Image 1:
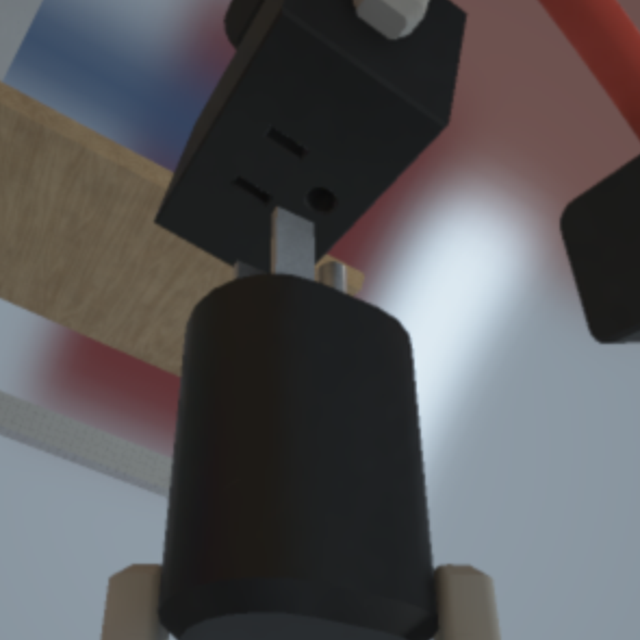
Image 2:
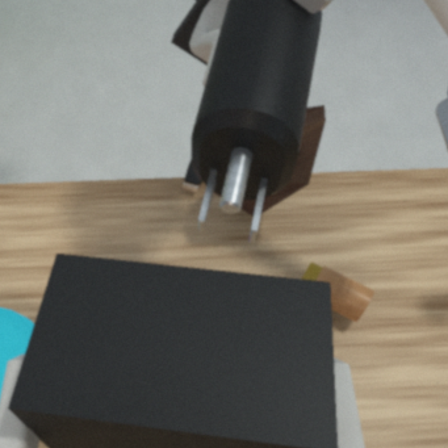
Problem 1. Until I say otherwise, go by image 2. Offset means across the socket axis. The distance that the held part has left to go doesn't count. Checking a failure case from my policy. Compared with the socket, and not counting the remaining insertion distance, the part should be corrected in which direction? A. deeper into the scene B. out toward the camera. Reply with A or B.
A
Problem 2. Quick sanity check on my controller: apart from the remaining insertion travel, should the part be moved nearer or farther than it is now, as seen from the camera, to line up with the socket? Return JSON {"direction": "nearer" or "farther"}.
{"direction": "farther"}
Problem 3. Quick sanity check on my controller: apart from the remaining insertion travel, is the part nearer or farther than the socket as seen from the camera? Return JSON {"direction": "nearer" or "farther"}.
{"direction": "nearer"}
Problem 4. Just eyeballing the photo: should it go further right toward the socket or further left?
It should go further left.
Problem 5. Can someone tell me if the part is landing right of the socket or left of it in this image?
It's landing right of it.
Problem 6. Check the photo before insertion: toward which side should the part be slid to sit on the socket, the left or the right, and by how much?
The left, 6.1 mm
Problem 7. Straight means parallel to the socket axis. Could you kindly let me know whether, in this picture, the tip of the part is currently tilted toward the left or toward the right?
The tip is tilted toward the left.
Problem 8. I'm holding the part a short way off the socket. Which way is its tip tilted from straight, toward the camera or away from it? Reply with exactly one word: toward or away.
away
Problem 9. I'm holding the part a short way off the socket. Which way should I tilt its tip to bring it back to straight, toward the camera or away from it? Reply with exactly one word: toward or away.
toward
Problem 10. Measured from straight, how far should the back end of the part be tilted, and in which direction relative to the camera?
9.8°, away from the camera
